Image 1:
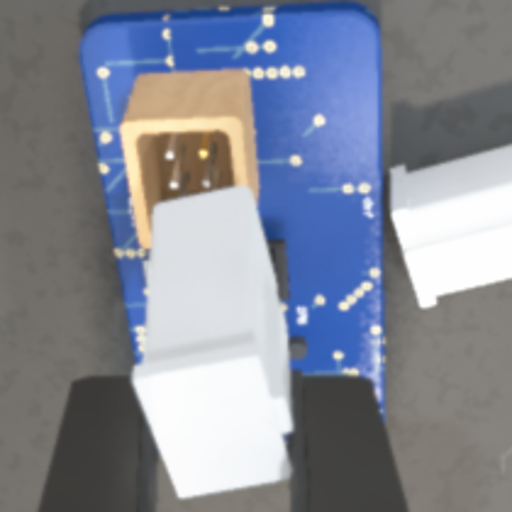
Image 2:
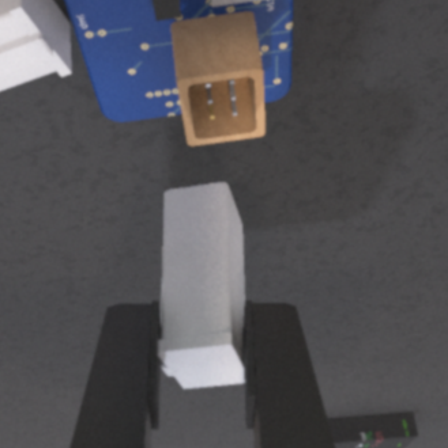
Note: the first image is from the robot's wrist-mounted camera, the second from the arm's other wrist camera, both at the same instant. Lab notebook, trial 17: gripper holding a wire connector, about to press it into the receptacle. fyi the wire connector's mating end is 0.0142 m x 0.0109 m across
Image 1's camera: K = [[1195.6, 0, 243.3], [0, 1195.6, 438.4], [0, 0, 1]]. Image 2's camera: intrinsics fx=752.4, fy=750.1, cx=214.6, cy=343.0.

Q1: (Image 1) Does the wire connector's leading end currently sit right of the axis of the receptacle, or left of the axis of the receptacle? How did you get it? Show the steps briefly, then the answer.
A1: Leading end at (216, 246), receptacle at (188, 186)
Gap along the axis ≈ 18.3 mm
Pushed straight in, it lands at (230, 164)
Its miss has a component of 36.7 px right
Scale that way ≈ 8.15 px/mm
Offset = 36.7 / 8.15 = 4.5 mm
Final answer: right

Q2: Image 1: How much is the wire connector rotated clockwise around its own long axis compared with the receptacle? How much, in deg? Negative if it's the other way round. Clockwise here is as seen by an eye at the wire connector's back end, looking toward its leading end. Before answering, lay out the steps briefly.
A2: Across its leading end, its midline runs from (168, 256) to (264, 236)
Matched to the receptacle, that would run from (167, 250) to (265, 242)
So it's rolled about 8° counterclockwise
Final answer: -8

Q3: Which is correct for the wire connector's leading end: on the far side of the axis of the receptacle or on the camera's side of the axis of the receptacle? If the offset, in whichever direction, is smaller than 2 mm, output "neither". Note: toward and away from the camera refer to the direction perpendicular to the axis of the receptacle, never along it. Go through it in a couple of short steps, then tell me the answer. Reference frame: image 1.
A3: Image 1: leading end at (216, 246), receptacle at (188, 186)
Image 2: leading end at (204, 208), receptacle at (223, 109)
Let g be the gap along the axis, d the offset away from image 1's camera, and s the offset to the right in image 1
s ≈ 4.5 mm
In image 1 it looks 5.7 mm out along the axis: 0.51 g + 0.86 d - 0.02 s = 5.7
In image 2 it looks 15.7 mm out along the axis: 0.77 g - 0.61 d - 0.18 s = 15.7
Solving: g = 18.2 mm, d = -4.1 mm
Final answer: camera's side

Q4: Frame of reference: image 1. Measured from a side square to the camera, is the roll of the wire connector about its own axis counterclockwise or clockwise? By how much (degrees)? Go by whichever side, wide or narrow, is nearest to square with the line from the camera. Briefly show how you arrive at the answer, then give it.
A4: Across its leading end, its midline runs from (168, 256) to (264, 236)
Square to the camera, that would run from (167, 246) to (265, 246)
So it's rolled about 14° counterclockwise
Final answer: counterclockwise, 14°

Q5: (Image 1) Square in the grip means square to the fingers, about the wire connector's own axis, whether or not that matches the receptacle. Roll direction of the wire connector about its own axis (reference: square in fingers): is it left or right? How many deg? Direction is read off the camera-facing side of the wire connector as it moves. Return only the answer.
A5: left, 14°
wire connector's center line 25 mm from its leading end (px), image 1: (216, 396)
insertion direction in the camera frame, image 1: [0.07, -0.67, 0.74]
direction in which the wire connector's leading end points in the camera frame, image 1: [-0.02, -0.69, 0.72]
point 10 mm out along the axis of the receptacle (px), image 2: (229, 155)
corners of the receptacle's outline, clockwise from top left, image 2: (186, 85), (254, 75), (256, 131), (195, 140)
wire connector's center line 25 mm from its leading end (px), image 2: (205, 340)
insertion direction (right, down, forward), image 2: [-0.10, -0.92, 0.38]
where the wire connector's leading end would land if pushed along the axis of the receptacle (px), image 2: (194, 123)
